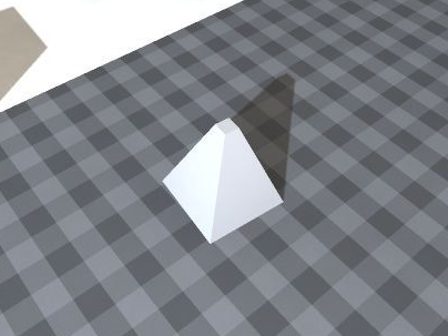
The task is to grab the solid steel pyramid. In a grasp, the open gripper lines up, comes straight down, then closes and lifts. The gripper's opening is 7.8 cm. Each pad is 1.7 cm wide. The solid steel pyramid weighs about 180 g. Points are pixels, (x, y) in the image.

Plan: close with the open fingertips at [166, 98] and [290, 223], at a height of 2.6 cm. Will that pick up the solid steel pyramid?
Yes
